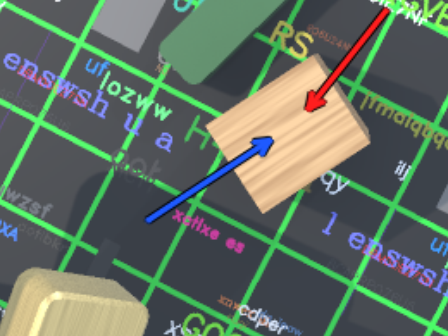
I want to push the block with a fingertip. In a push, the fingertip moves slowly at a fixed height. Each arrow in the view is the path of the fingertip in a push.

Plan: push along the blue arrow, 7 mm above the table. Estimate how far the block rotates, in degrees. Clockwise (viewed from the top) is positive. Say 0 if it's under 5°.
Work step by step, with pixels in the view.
The push goes from (148, 220) to (269, 140).
In the view, it goes mostly right.
The center of mass is at (292, 128). Projected to the push's height, it's at (295, 124).
The push's line passes through the center of mass.
Pushing right, through the center of mass, slides it with almost no turn.
Answer: 0
